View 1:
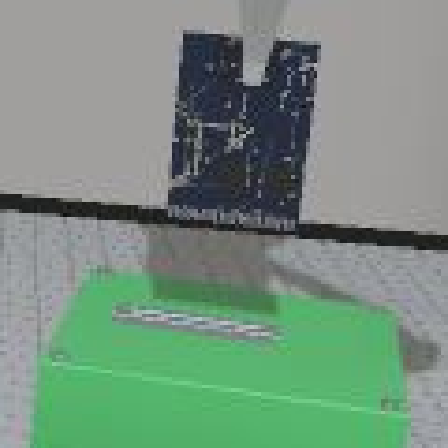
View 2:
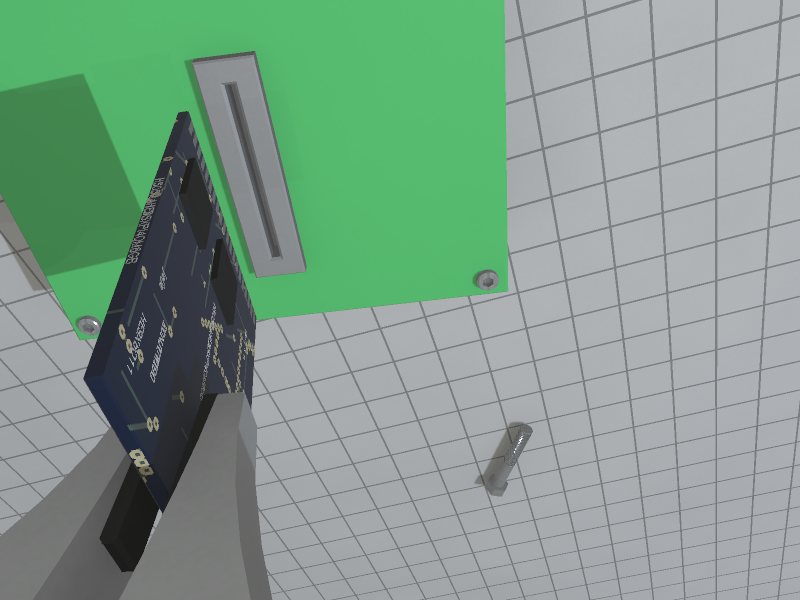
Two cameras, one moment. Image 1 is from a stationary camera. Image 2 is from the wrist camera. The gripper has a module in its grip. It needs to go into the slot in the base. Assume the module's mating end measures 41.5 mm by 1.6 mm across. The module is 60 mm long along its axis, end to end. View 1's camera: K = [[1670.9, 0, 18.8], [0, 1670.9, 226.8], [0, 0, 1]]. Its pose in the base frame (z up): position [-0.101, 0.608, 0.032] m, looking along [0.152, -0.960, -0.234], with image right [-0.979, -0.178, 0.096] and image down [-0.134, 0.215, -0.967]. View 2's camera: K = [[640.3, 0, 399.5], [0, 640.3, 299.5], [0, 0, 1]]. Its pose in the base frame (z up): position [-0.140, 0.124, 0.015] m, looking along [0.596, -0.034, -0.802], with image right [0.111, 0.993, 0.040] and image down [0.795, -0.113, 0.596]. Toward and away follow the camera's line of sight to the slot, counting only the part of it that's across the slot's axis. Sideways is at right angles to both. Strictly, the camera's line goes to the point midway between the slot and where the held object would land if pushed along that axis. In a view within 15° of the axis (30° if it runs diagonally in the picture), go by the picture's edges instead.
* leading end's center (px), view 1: (231, 223)
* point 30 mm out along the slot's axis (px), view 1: (208, 228)
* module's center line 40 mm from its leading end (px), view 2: (197, 386)
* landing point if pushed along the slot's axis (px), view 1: (218, 322)
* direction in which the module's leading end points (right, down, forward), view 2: [-0.14, -0.59, 0.79]
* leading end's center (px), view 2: (221, 225)
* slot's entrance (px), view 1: (196, 319)
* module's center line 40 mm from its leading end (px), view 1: (244, 101)
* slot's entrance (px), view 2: (254, 179)
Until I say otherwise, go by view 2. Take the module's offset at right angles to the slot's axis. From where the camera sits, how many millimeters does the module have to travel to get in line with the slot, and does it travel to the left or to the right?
3.0 mm, to the right
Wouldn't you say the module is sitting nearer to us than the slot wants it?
Yes
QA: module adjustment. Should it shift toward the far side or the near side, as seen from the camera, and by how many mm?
Far side, 6.4 mm
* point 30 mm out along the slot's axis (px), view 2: (231, 251)
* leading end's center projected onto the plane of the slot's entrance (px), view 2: (249, 149)
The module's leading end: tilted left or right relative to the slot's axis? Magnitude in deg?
left, 6 deg
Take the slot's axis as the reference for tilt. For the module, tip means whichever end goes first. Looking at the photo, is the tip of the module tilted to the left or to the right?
To the left.
